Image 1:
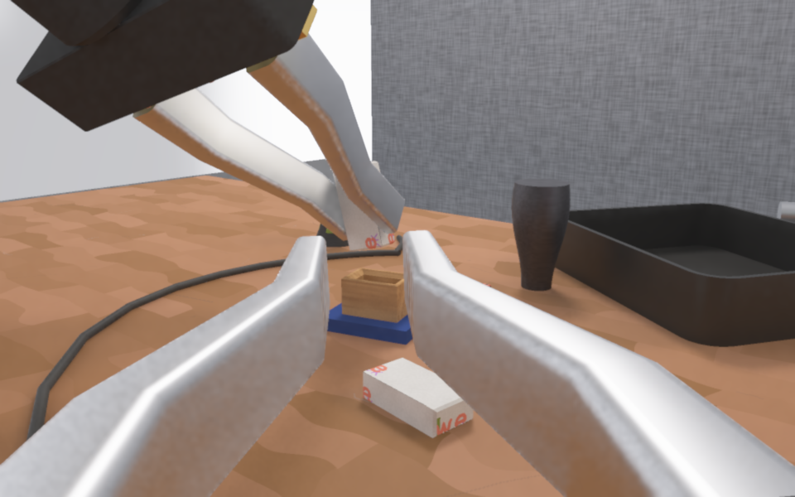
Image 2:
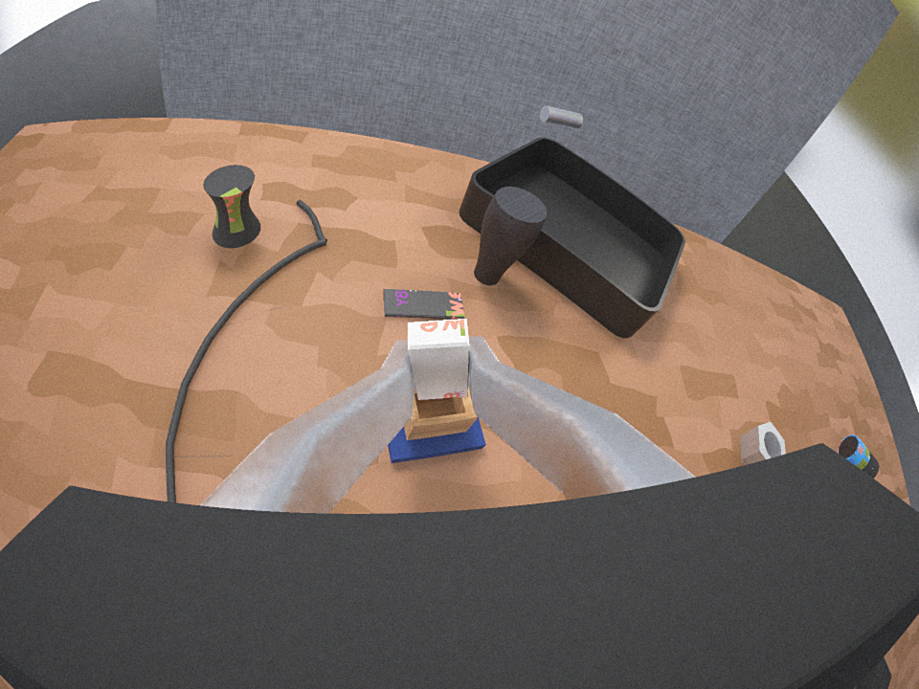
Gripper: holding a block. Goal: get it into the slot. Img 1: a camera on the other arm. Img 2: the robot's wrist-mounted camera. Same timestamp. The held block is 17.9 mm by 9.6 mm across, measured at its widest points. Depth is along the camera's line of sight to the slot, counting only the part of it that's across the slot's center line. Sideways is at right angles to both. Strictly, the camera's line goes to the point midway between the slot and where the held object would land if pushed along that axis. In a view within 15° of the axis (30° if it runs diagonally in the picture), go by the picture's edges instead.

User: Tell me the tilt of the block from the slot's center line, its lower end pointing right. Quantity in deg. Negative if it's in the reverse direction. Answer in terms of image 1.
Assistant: 12
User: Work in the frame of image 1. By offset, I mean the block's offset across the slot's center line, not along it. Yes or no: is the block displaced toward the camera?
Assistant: No
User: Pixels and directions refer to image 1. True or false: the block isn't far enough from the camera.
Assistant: False
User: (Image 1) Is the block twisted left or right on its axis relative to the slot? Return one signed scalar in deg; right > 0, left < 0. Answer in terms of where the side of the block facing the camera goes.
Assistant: -10
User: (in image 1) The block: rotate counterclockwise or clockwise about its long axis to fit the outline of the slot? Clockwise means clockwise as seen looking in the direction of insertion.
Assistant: counterclockwise
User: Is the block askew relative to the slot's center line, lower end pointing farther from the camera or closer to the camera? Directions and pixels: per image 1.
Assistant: closer
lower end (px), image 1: (372, 247)
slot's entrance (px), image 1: (377, 276)
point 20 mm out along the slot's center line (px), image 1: (377, 231)
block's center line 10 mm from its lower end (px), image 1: (367, 225)
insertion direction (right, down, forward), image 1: [0.00, 0.97, 0.25]
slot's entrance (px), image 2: (441, 401)
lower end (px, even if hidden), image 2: (442, 387)
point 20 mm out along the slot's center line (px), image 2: (453, 378)
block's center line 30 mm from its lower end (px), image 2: (438, 344)
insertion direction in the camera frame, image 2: [-0.27, 0.52, 0.81]
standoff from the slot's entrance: 12.5 mm
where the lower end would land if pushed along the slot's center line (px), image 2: (435, 401)
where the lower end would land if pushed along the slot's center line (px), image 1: (373, 275)
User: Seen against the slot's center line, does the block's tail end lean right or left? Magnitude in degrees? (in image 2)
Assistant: left, 14°
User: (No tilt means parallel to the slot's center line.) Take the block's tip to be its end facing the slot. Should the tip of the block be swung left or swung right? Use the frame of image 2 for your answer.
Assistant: It should be swung left.
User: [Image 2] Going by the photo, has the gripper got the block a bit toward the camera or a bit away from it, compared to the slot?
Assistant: A bit toward the camera, 1.3 mm.
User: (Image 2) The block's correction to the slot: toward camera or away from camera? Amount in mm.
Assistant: Away from camera, 1.3 mm.
